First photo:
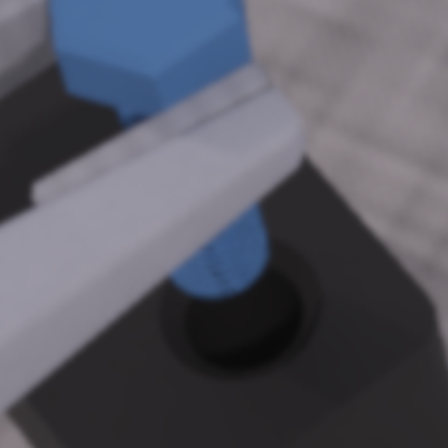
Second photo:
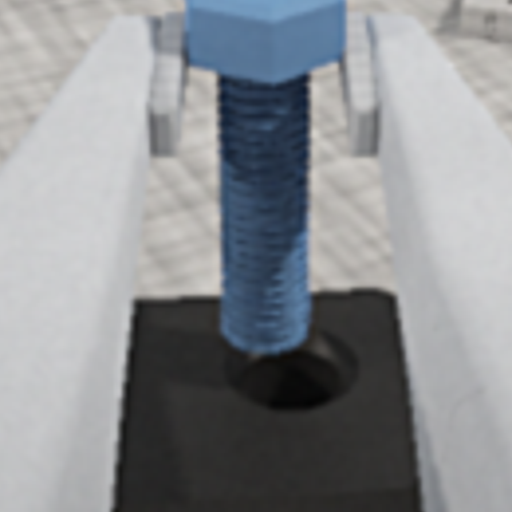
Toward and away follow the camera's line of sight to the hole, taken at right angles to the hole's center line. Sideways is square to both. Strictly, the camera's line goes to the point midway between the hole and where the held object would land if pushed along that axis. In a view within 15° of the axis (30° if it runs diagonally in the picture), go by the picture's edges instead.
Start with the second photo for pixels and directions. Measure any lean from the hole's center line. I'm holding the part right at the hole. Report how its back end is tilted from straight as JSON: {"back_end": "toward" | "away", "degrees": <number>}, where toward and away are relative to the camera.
{"back_end": "away", "degrees": 2}

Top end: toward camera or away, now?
away

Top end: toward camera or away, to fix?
toward

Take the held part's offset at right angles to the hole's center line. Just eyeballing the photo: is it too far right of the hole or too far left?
It's too far left.

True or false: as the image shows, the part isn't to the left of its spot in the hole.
False
